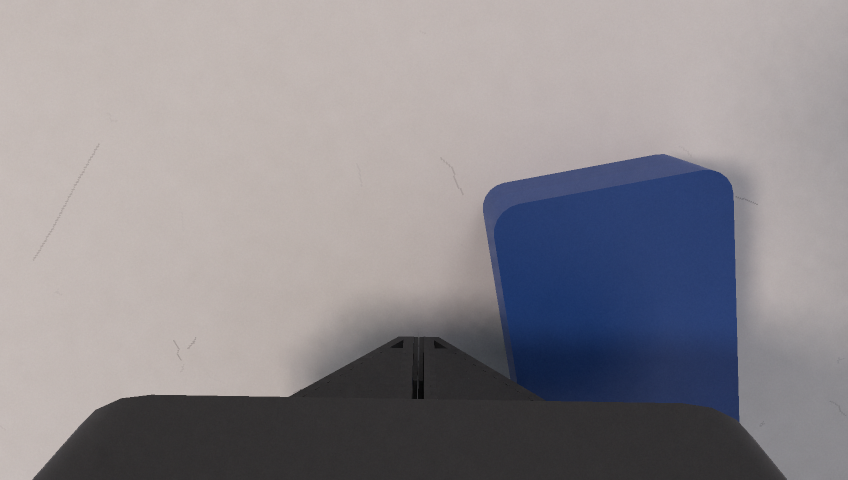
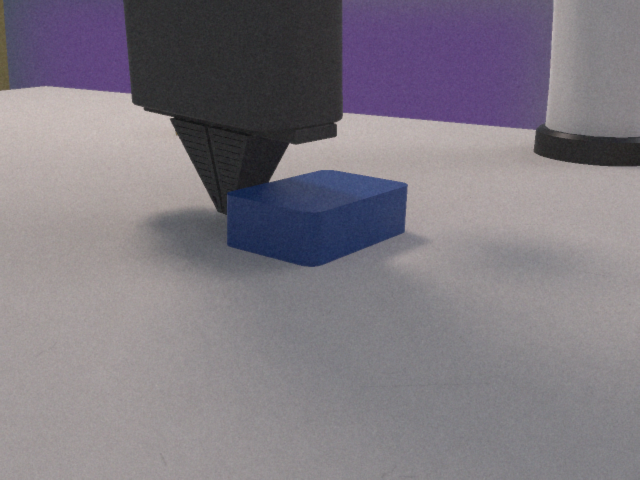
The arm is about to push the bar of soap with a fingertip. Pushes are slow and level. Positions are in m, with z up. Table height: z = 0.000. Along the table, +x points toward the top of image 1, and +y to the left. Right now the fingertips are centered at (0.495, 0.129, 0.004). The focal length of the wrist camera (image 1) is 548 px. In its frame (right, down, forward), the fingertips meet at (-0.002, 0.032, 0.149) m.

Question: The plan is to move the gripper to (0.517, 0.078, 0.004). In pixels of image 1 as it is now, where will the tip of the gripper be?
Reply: (614, 285)

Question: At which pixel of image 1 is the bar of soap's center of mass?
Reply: (608, 329)

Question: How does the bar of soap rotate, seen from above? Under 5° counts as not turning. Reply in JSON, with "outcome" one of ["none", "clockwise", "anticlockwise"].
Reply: {"outcome": "clockwise"}

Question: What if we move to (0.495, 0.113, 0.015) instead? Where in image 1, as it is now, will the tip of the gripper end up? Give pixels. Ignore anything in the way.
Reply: (479, 381)
